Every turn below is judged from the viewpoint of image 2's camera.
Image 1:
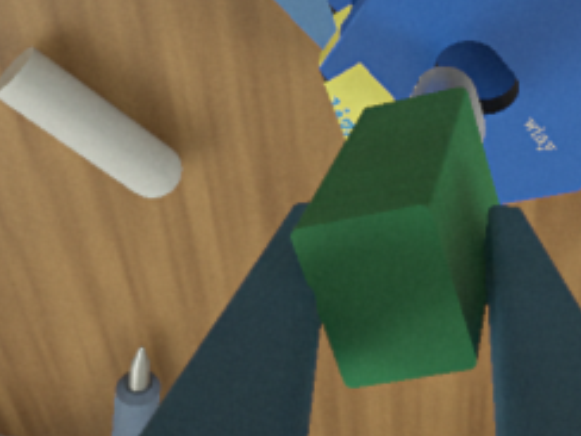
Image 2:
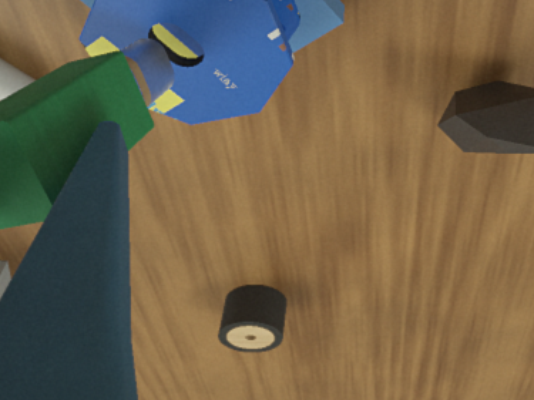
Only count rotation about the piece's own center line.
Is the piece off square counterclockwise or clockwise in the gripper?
counterclockwise

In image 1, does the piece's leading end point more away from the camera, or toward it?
away

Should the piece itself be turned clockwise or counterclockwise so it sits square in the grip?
clockwise
